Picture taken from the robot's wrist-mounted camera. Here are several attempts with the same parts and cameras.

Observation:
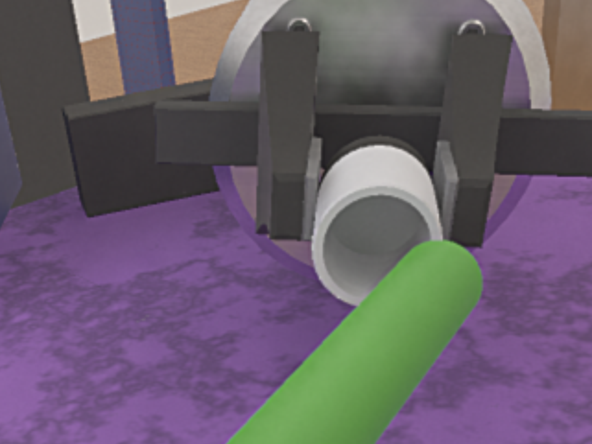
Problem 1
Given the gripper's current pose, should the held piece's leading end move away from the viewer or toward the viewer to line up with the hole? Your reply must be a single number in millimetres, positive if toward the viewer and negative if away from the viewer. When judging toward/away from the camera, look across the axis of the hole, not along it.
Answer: 5

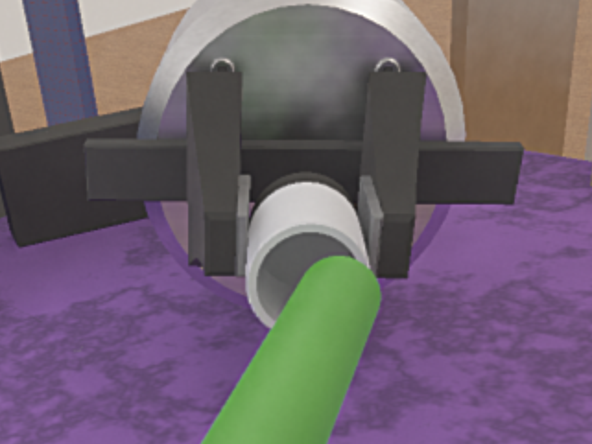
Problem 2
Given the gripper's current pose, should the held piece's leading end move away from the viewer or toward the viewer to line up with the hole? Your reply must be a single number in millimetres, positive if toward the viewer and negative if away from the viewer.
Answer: 2

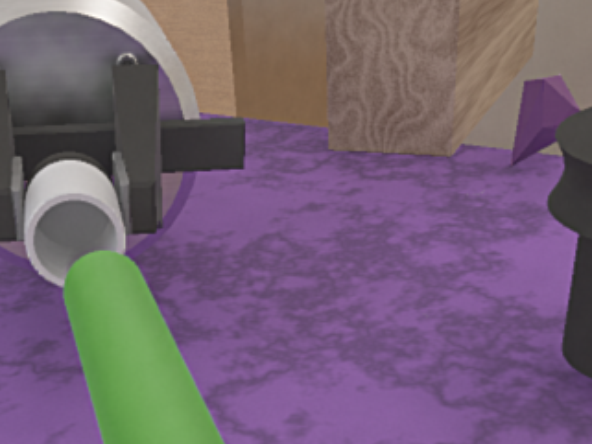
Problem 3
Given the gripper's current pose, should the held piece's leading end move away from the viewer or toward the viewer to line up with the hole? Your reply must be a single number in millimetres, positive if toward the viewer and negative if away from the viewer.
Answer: -8

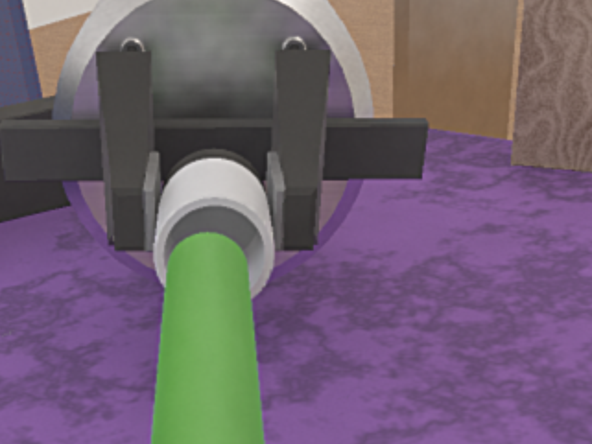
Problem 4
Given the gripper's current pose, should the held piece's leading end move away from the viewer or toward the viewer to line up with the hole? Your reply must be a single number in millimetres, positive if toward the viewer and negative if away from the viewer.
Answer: 0

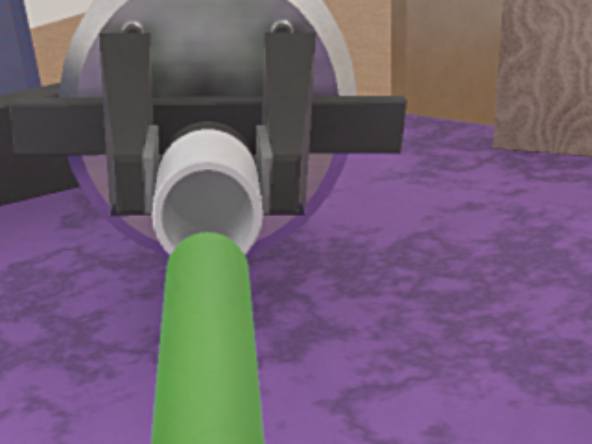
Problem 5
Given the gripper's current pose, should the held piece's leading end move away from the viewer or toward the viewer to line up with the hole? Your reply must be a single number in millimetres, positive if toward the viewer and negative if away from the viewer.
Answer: 0

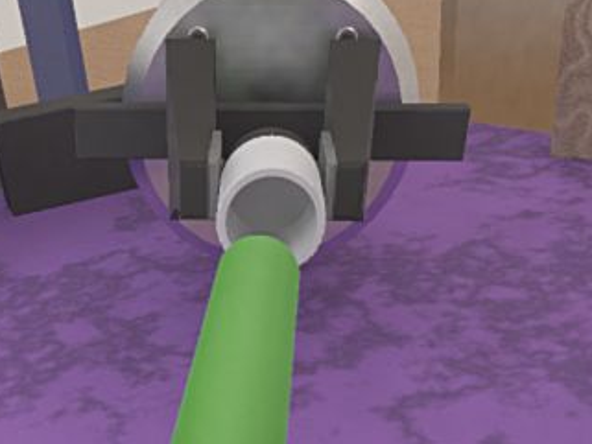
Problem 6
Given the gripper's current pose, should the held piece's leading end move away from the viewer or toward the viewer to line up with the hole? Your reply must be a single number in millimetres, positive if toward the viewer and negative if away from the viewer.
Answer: -1

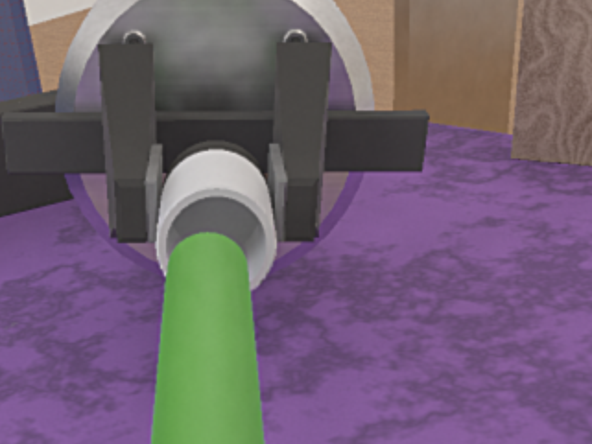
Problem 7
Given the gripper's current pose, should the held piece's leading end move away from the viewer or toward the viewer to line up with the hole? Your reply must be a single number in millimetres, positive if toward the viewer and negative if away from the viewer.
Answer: 1

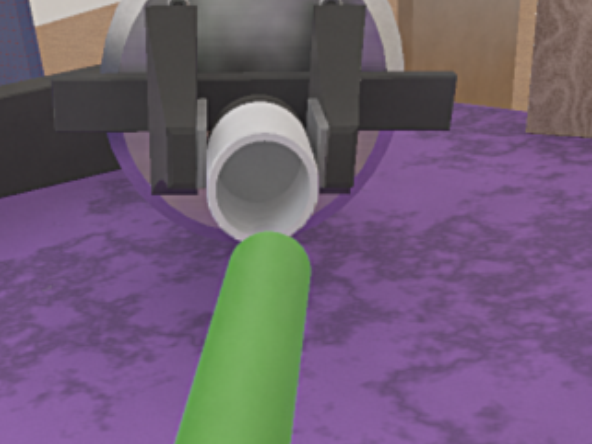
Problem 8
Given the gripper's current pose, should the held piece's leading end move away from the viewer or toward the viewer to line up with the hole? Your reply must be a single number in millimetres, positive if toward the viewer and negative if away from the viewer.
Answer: 5
